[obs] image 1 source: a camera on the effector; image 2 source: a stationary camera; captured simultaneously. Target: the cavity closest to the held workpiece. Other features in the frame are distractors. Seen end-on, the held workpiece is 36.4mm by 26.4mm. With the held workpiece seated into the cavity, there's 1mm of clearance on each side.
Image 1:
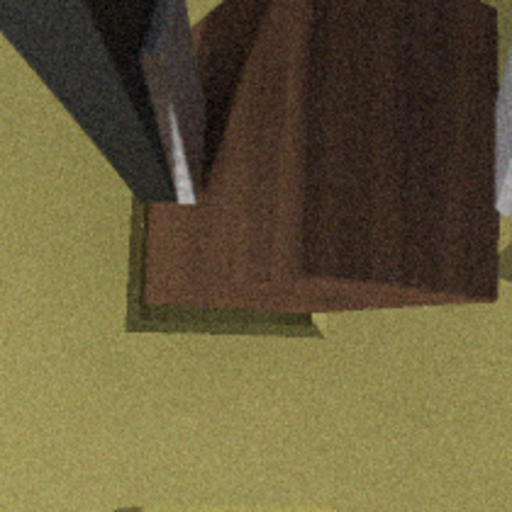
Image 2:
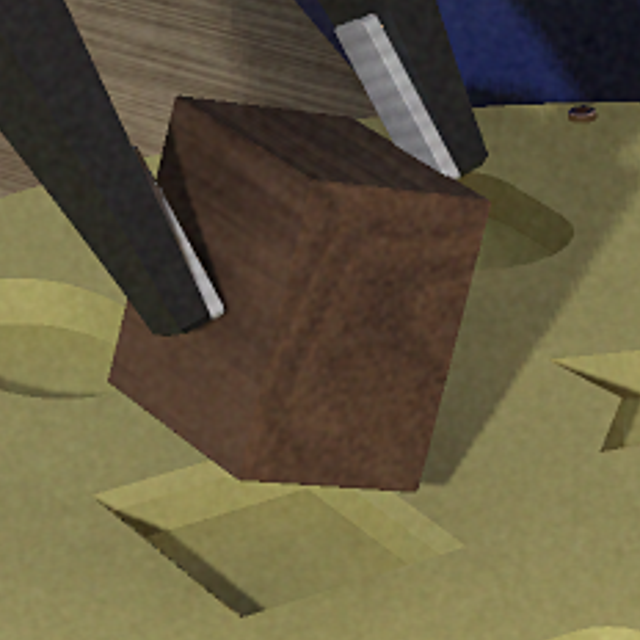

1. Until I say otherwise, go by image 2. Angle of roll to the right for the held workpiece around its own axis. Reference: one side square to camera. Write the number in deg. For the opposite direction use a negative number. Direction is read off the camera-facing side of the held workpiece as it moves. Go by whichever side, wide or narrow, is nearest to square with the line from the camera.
32
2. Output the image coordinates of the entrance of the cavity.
[276, 520]
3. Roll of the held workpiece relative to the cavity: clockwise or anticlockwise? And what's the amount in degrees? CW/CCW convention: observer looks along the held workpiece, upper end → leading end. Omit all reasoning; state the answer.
0°
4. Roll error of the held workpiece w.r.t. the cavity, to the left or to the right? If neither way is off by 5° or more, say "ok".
ok
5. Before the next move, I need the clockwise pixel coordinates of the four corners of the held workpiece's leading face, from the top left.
[107, 383], [282, 397], [417, 493], [237, 481]
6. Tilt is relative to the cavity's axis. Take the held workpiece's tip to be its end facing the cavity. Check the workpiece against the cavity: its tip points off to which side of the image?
Left
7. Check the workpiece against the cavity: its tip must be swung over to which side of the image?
Right
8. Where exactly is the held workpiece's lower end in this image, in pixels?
[260, 437]
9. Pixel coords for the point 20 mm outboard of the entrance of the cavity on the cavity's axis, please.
[264, 380]
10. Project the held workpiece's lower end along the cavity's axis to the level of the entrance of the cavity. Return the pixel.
[267, 521]
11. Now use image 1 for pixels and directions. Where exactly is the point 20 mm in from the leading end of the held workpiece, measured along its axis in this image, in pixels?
[311, 155]
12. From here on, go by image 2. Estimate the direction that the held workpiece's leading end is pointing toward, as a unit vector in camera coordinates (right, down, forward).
[-0.25, 0.94, 0.22]
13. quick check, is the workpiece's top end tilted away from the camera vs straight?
yes
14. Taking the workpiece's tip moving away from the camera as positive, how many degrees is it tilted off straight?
-9°
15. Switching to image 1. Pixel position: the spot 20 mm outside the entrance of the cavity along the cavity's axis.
[250, 176]
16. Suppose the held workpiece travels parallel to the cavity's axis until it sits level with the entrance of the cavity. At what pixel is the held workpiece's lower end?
[226, 201]
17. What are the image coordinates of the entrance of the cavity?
[232, 204]
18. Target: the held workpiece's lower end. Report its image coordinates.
[236, 185]
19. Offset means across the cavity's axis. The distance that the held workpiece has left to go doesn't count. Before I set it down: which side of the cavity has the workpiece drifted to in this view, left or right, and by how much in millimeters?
Left, 1 millimeter
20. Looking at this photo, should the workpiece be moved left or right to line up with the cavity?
It should be moved right.
